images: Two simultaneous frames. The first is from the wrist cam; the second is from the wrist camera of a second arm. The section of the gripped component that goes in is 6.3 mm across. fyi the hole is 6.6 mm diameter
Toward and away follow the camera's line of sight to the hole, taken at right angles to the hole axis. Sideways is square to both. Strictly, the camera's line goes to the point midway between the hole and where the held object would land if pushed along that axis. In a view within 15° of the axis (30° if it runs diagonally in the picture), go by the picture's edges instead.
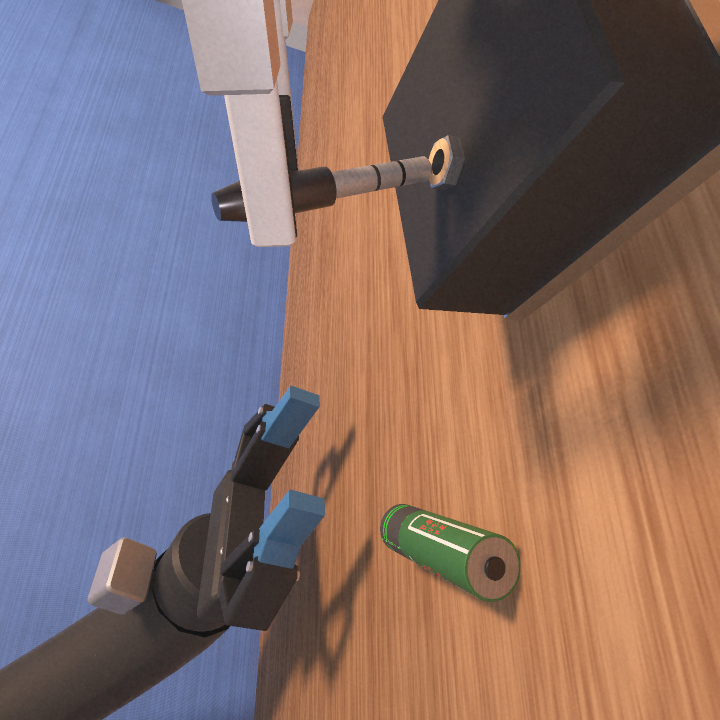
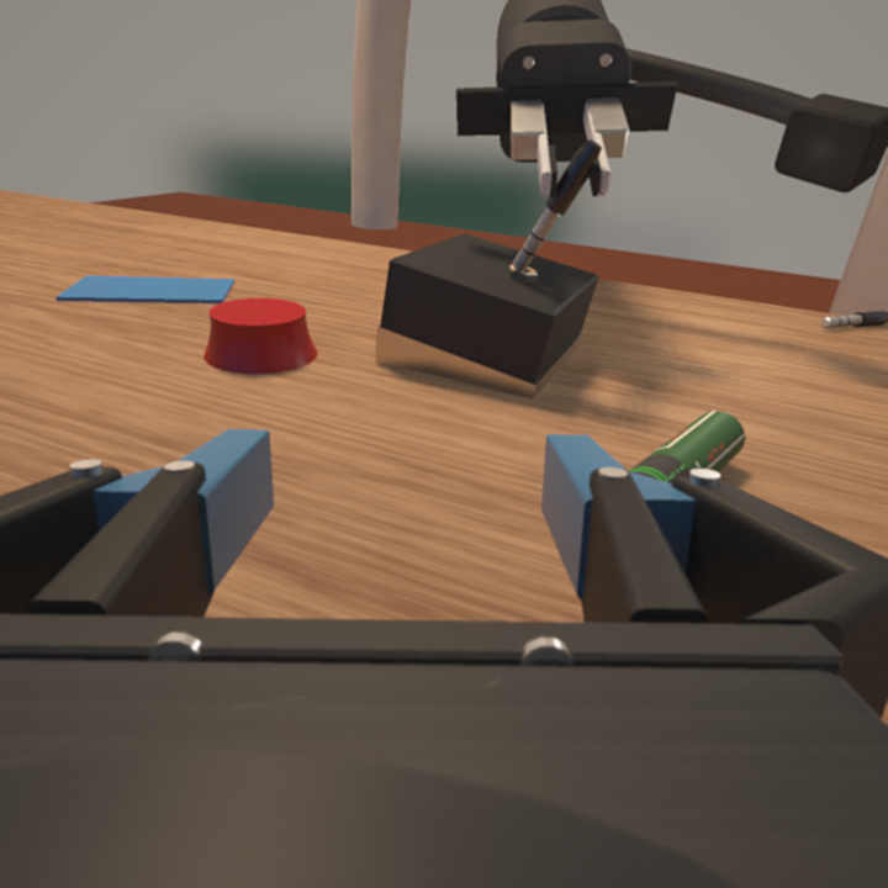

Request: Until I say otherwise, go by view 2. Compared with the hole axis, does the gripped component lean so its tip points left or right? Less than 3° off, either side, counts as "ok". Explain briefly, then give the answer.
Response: Tip at (517, 268)
50 mm back along its center line: (583, 163)
If it were straight, that would be at (549, 145)
The difference has a component of 37.4 px right
At about 2.55 px/mm, that's 37.4 / 2.55 = 14.7 mm
Its rear end leans asin(14.7 / 50) = 17° that way, so its tip points left
Answer: Left

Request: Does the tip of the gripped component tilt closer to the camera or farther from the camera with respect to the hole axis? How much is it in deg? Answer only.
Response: Farther, 9°

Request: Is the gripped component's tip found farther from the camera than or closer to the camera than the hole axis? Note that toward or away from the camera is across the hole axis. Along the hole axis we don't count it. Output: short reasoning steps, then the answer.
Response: View 2: tip at (517, 268), hole at (523, 269)
View 1: tip at (427, 168), hole at (438, 162)
Let g be the gap along the axis, d the offset away from view 2's camera, and s the offset to the right in view 2
s ≈ -2.5 mm
In view 2 it looks -0.1 mm out along the axis: 0.97 g + 0.25 d = -0.1
In view 1 it looks 2.0 mm across the axis (down is positive): -0.89 d + 0.46 s = 2.0
Solving: g = 0.8 mm, d = -3.5 mm
Answer: Closer
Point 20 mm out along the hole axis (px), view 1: (366, 148)
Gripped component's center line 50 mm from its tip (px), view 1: (249, 200)
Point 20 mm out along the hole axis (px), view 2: (535, 223)
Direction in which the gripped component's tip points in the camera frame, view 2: [-0.44, 0.64, 0.63]
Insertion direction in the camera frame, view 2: [-0.19, 0.83, 0.52]
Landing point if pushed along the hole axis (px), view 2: (517, 270)
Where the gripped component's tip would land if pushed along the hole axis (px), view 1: (429, 168)

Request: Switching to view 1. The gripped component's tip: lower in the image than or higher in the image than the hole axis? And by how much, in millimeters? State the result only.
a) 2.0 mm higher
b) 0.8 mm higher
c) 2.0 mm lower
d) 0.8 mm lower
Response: c

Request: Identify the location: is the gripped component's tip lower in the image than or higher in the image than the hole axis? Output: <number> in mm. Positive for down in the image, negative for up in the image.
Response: 2.0
